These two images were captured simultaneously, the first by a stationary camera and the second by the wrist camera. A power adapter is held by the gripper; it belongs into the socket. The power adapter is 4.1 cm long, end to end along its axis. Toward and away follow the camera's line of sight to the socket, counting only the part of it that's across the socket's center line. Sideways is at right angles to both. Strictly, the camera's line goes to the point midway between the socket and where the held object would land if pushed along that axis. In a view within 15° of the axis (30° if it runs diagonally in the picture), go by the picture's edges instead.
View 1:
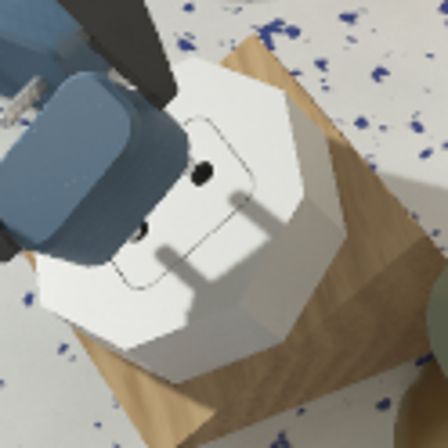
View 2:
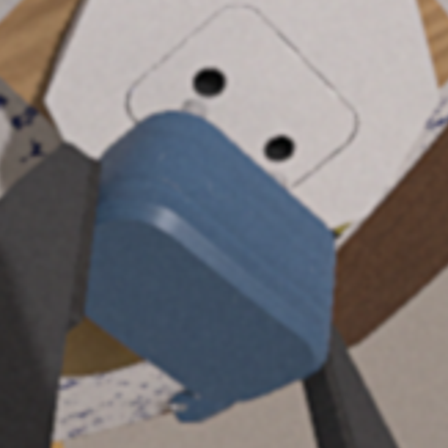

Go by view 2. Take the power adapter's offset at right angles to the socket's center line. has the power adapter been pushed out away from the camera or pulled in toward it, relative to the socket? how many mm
pushed out away from the camera, 1.2 mm
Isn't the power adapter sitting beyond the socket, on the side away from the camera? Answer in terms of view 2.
Yes
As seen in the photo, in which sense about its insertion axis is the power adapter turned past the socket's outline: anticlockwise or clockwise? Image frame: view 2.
anticlockwise
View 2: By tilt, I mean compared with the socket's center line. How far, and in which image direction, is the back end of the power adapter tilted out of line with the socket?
16° to the left
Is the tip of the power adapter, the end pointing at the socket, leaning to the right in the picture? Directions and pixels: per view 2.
Yes
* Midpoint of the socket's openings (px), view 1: [169, 202]
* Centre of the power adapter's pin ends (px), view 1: [160, 198]
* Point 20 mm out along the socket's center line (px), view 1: [121, 161]
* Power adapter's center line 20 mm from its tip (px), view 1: [112, 181]
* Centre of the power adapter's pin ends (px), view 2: [235, 144]
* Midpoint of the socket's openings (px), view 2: [245, 117]
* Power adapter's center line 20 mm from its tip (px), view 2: [214, 218]
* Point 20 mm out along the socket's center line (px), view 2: [262, 178]
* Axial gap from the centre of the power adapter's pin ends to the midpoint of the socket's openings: 6.3 mm
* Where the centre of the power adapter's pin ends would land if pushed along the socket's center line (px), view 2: [231, 126]
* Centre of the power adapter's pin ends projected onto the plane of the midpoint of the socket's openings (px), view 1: [174, 211]
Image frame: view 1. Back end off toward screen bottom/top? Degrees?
Toward screen bottom, 10°
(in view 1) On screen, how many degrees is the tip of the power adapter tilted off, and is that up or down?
10°, up
